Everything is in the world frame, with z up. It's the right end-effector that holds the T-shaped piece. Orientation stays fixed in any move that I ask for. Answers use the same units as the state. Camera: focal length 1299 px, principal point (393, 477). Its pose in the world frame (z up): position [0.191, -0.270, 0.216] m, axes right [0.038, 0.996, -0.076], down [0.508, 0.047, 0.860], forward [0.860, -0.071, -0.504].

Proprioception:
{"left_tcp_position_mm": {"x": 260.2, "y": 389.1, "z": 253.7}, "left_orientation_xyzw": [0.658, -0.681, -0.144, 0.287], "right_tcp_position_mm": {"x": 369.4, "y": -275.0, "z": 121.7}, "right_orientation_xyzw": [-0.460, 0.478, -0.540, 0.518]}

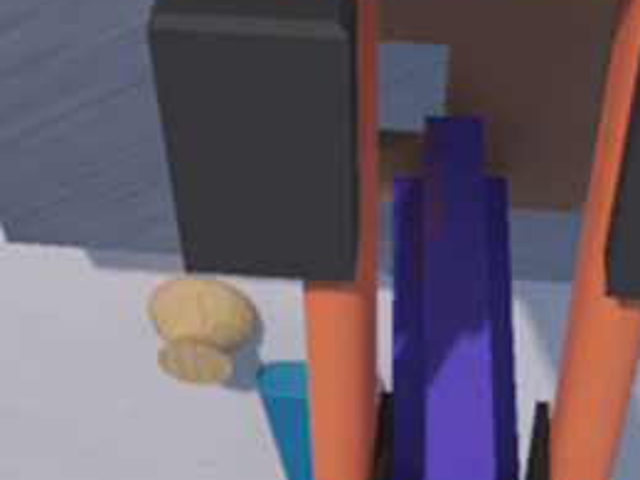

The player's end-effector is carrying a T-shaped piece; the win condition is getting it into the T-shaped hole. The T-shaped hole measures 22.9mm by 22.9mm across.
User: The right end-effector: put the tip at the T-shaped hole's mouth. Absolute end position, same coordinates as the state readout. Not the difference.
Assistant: {"x": 359.2, "y": -282.4, "z": 118.7}

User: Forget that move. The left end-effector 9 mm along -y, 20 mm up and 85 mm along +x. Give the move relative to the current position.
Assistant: {"x": 85.0, "y": -9.0, "z": 20.0}
